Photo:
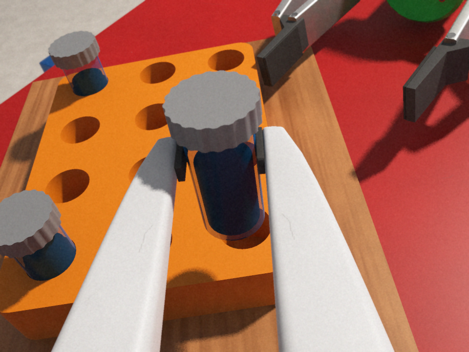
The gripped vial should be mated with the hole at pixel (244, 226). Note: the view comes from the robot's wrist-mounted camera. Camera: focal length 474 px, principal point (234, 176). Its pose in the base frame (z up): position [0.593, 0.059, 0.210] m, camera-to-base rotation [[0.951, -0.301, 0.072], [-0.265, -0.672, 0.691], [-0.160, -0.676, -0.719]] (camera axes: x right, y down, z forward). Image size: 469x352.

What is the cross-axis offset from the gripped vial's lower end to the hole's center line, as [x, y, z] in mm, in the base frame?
[5.0, 17.4, 0.0]

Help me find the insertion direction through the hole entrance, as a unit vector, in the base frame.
[0.00, 0.00, -1.00]

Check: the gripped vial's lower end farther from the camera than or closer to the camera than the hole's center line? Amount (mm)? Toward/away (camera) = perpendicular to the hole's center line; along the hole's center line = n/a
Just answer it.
17.8 mm closer

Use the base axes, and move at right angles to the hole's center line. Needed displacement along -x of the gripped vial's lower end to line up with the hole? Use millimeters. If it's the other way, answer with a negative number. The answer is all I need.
-5.0

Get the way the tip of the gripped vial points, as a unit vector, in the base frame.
[-0.04, -0.02, -1.00]

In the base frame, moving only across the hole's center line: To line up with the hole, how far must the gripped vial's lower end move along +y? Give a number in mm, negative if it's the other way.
17.4

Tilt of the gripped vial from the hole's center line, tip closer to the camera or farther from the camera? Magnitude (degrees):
1 degree closer

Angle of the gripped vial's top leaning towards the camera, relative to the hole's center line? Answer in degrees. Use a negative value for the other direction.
-1

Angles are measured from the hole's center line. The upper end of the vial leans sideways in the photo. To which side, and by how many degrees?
Right, 2°

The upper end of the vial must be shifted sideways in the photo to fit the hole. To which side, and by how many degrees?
Left, 2°

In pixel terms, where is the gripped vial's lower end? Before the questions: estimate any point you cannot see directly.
(234, 217)

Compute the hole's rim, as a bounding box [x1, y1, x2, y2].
[218, 205, 271, 249]

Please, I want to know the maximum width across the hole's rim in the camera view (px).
54

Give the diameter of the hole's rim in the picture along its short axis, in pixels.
43

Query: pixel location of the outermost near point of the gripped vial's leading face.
(239, 238)

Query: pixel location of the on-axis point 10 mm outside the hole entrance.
(241, 213)

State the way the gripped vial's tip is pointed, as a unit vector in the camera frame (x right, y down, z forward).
[0.12, 0.70, 0.70]

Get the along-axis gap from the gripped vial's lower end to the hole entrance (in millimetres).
30.4

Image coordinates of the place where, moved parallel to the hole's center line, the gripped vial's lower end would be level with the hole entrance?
(245, 259)

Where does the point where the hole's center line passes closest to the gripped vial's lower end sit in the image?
(234, 183)

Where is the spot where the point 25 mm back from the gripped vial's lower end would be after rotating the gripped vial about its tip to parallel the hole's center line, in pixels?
(223, 175)
